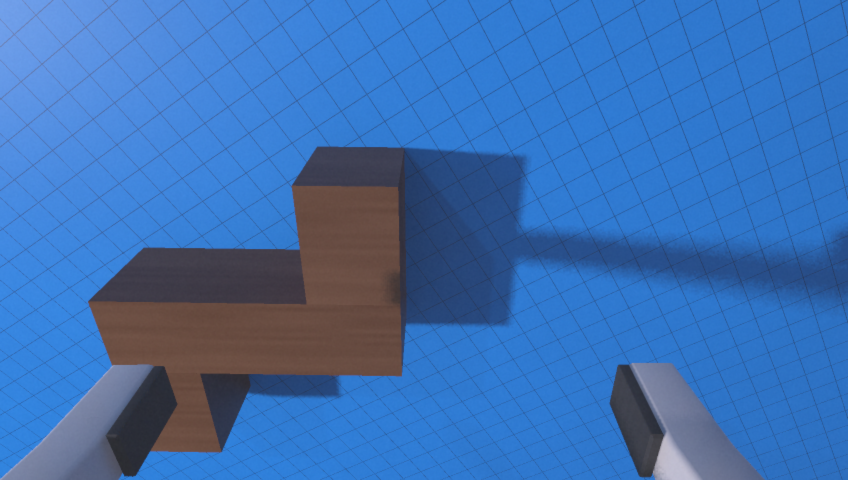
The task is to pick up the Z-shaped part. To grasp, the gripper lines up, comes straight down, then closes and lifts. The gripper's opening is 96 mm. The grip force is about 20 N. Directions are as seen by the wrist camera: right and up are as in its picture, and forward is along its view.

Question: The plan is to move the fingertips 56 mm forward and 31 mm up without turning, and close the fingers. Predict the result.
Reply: It's held firmly, and lifts cleanly.

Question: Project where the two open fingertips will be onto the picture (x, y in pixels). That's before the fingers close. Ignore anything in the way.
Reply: (255, 242) and (546, 239)

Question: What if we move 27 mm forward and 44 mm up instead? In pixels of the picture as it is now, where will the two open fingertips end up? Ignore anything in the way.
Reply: (221, 195) and (575, 191)

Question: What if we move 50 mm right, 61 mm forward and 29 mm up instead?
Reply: (407, 248) and (692, 246)

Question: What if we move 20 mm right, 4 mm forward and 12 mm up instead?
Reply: (269, 328) and (695, 326)

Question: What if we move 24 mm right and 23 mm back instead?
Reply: (242, 422) and (802, 422)

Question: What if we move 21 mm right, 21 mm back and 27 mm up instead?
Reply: (231, 267) and (781, 262)

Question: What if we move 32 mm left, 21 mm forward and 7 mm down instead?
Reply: (89, 386) and (456, 385)

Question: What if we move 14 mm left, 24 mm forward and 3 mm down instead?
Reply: (163, 372) and (524, 371)
